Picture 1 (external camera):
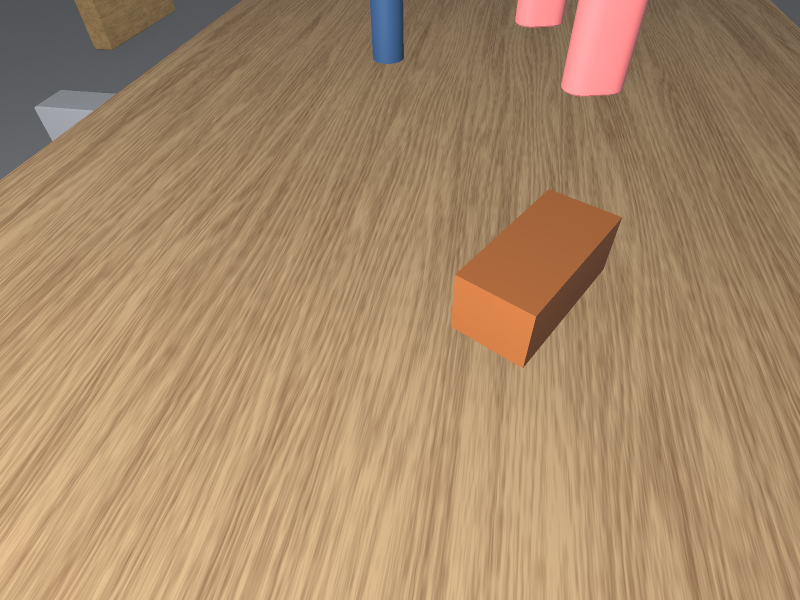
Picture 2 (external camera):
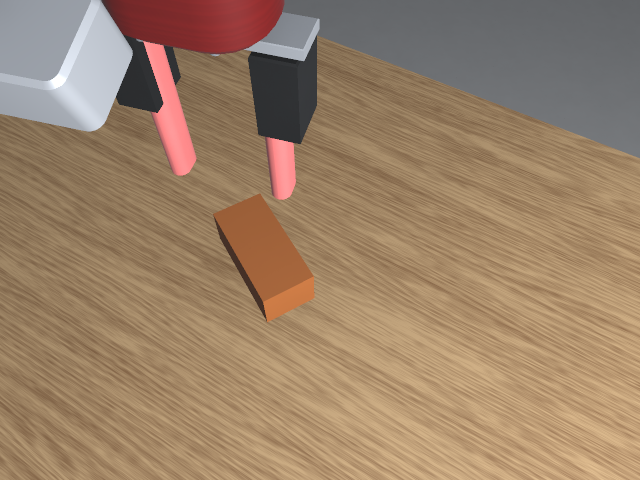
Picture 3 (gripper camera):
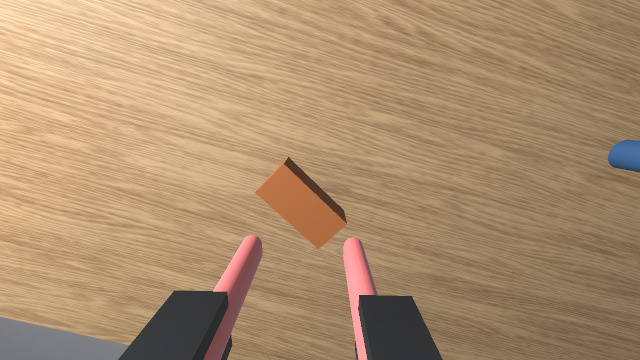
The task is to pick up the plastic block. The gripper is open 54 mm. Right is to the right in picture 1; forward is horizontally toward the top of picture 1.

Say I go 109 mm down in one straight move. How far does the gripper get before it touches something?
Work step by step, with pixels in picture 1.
Path of the gripper's tip: [561, 51] to [518, 267]
Height above the table: 124 mm to 15 mm
After 88 mm, a finger hits the plastic block at [523, 285].
Answer: About 88 mm
